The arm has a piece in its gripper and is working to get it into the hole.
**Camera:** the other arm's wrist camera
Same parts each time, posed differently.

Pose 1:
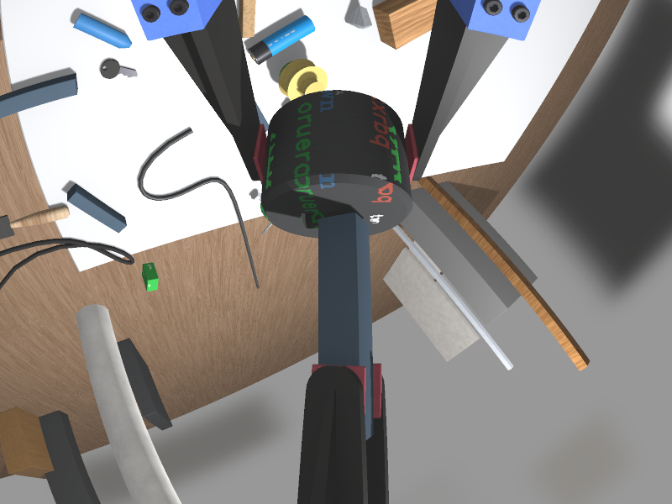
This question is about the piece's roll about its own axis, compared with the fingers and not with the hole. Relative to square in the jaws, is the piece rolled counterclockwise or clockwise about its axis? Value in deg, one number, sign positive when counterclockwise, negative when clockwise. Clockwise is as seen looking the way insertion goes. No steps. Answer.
0.0

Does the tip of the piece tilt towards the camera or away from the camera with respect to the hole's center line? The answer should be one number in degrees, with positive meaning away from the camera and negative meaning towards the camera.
0.0

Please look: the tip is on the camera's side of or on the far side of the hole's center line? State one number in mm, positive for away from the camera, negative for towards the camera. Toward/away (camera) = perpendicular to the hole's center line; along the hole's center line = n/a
-4.7
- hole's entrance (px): (322, 220)
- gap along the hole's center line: 2.7 mm

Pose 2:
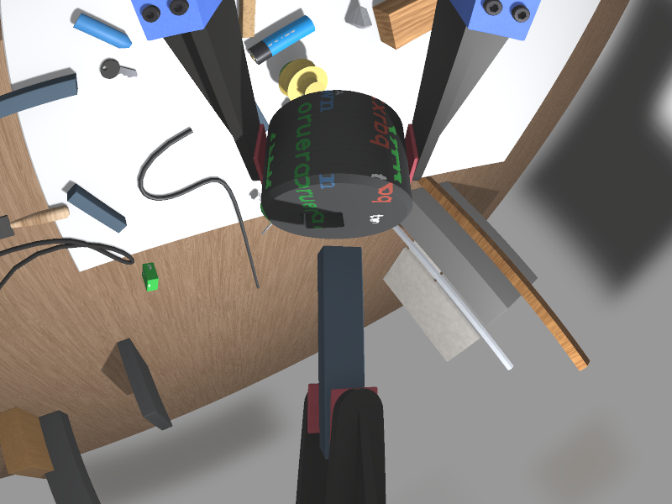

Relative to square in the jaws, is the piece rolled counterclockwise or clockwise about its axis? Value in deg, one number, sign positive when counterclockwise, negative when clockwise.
16.8

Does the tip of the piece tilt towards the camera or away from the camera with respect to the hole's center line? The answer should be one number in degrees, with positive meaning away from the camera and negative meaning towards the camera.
-2.9

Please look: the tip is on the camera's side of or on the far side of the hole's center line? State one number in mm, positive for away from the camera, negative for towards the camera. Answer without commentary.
3.3
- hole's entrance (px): (322, 220)
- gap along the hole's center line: 12.4 mm

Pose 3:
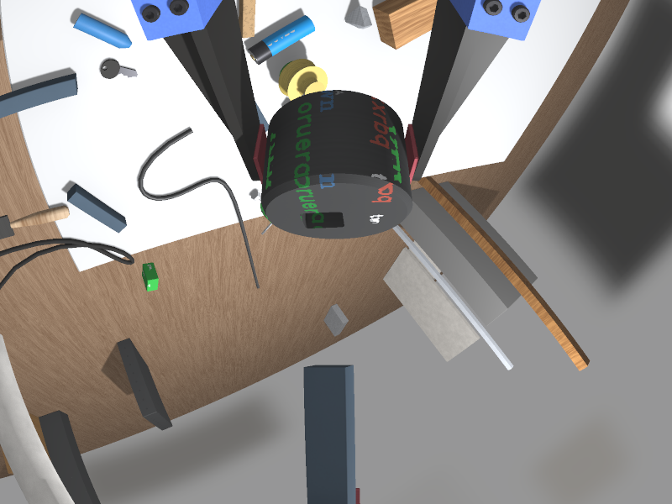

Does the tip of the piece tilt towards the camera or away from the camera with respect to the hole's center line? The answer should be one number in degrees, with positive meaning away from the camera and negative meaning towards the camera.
0.1

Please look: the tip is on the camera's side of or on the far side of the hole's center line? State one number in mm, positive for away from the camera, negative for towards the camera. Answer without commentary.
-1.1
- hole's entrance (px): (322, 220)
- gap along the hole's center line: 59.8 mm

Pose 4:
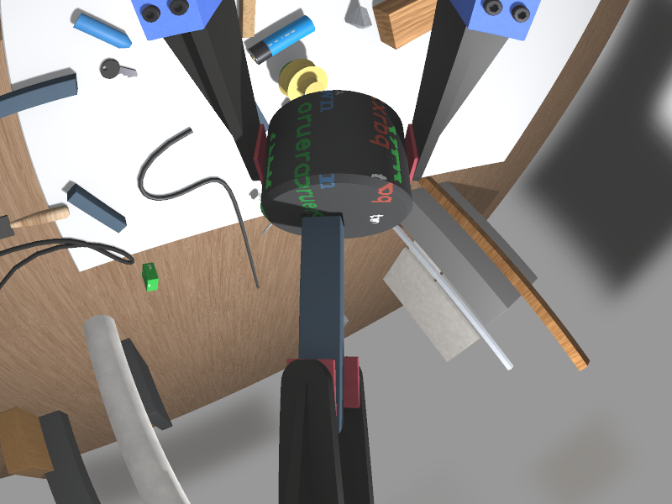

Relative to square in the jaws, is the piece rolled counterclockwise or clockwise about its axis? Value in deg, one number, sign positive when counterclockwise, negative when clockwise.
-20.5

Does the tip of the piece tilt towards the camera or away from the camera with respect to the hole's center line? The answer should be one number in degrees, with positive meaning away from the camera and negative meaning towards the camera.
-1.8

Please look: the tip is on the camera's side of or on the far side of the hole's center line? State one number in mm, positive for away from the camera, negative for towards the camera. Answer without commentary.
1.6
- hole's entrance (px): (322, 220)
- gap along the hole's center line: 0.5 mm
